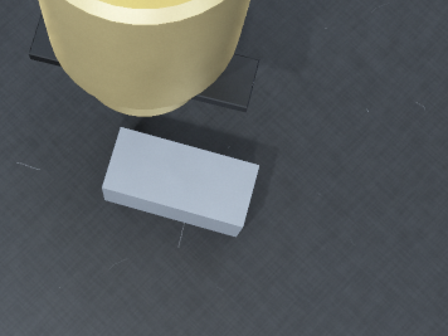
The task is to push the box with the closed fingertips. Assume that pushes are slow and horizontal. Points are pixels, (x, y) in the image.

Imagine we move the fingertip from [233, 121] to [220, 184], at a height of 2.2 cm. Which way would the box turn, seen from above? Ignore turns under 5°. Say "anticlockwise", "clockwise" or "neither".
clockwise
